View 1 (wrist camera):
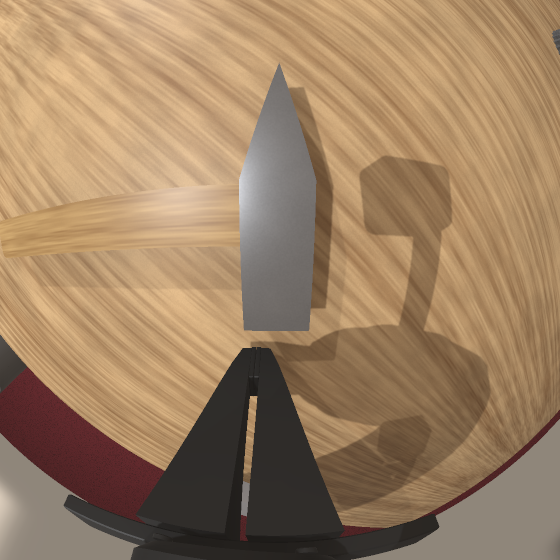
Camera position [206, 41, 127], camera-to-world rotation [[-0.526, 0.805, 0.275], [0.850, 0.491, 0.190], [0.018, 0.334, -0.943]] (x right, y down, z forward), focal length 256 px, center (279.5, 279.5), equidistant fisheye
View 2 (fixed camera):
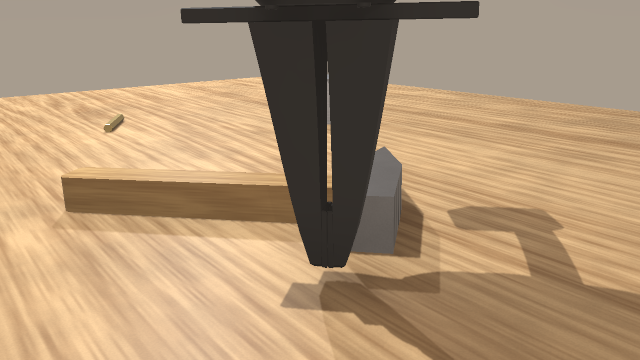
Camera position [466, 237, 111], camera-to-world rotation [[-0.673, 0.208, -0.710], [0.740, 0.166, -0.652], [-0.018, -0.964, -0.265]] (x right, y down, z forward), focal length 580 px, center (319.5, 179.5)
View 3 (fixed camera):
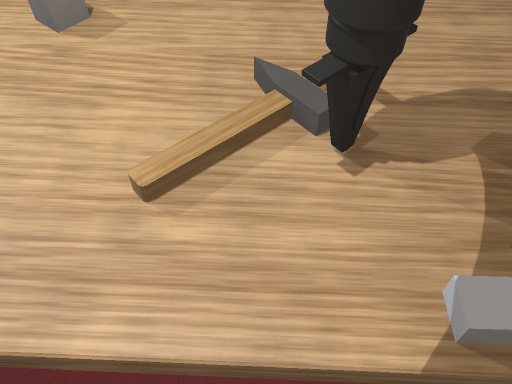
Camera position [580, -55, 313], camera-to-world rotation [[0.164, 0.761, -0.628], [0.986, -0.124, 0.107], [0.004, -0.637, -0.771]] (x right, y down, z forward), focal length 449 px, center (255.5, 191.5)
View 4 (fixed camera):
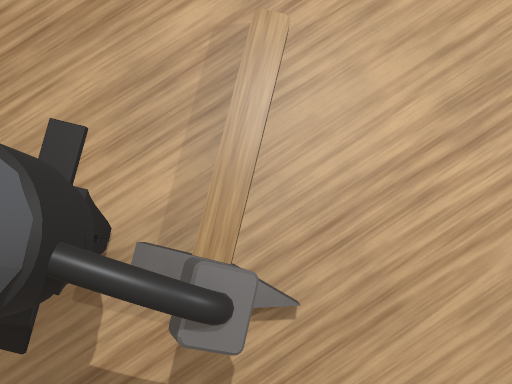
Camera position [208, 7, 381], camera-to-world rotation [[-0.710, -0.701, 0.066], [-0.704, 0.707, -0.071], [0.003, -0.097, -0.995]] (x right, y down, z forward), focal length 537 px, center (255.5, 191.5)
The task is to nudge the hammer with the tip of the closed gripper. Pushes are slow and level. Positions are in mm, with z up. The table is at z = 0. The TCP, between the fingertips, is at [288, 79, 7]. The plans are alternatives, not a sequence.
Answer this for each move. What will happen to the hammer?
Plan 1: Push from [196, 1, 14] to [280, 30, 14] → It slides, and turns counterclockwise by about 55° (seen from above).
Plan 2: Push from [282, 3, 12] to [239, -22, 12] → It slides, and turns clockwise by about 25° (seen from above).
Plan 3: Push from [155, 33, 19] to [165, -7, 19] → It slides, and turns counterclockwise by about 20° (seen from above).
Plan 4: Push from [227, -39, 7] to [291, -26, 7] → It slides, and turns counterclockwise by about 30° (seen from above).
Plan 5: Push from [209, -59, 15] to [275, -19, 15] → It slides, and turns counterclockwise by about 25° (seen from above).
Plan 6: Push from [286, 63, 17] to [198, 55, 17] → It slides, and turns counterclockwise by about 35° (seen from above).
